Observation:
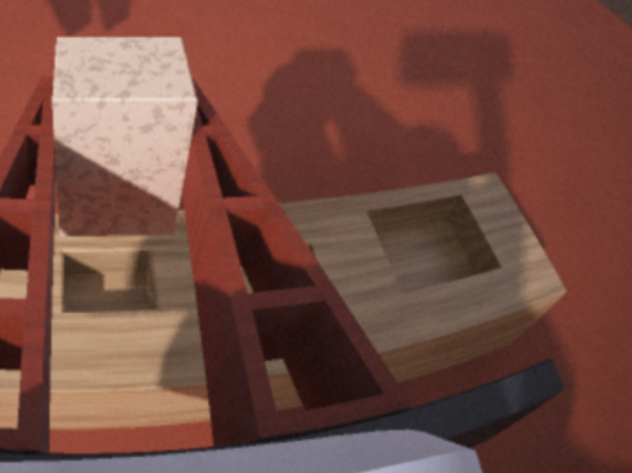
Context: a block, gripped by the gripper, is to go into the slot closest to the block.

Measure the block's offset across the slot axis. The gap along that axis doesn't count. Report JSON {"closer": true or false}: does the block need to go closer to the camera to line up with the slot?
{"closer": false}
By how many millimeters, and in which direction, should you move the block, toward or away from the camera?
6.8 mm away from the camera
